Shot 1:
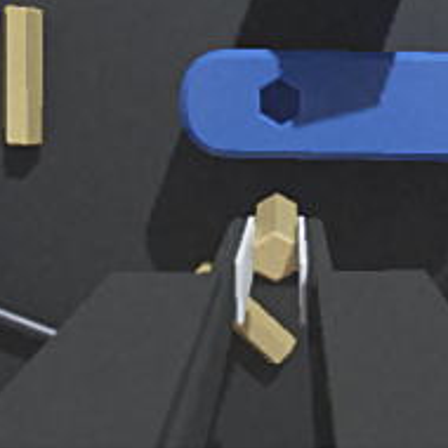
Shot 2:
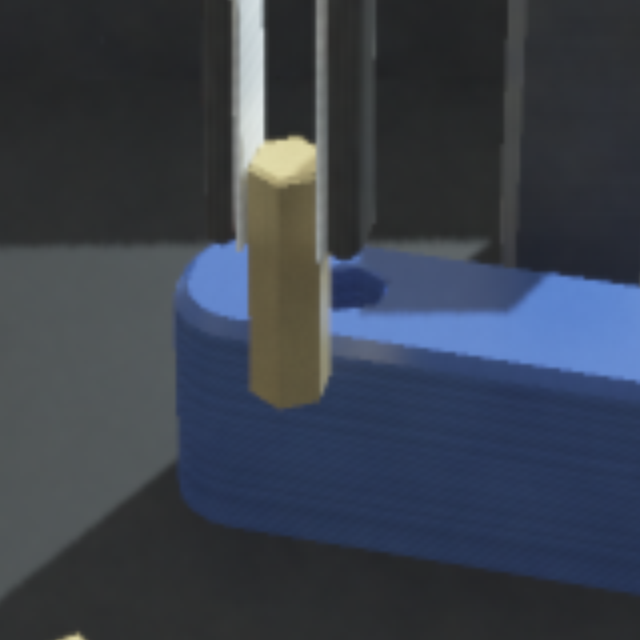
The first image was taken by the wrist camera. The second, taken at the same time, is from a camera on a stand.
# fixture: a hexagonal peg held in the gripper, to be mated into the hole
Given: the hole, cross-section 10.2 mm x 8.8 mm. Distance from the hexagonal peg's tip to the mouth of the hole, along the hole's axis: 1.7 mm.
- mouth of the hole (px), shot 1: [280, 102]
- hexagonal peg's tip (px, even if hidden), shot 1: [276, 214]
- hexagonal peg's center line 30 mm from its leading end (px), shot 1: [275, 252]
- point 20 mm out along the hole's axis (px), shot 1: [278, 106]
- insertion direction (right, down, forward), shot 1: [0.01, -0.24, 0.97]
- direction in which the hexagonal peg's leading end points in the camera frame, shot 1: [0.00, -0.29, 0.96]
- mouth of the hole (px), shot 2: [347, 285]
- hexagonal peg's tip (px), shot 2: [289, 387]
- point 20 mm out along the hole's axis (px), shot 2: [348, 151]
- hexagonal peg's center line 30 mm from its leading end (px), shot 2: [288, 180]
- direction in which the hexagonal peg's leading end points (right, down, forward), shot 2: [-0.06, 0.86, 0.51]
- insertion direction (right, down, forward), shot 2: [-0.05, 0.88, 0.46]
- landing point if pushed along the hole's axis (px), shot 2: [290, 398]
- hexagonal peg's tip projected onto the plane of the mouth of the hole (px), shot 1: [277, 212]
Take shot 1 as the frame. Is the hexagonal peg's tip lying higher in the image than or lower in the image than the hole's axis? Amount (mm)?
lower, 24.1 mm
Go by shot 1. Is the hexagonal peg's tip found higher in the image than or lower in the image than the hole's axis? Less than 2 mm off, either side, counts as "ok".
lower
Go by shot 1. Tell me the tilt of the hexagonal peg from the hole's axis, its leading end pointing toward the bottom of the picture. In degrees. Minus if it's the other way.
-3
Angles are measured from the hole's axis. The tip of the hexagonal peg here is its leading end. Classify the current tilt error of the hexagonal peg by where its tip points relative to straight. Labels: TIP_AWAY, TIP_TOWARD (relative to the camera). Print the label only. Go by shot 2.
TIP_AWAY
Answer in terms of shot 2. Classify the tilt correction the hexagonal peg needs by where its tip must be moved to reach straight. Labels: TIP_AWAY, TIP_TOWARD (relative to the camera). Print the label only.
TIP_TOWARD
